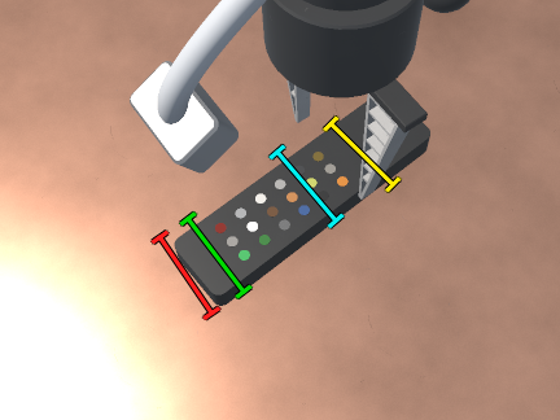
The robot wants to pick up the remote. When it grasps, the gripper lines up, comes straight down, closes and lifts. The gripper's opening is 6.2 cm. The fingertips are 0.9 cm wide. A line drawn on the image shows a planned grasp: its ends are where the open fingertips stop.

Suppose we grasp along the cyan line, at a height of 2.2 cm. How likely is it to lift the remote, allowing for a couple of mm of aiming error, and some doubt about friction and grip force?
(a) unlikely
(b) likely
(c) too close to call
a
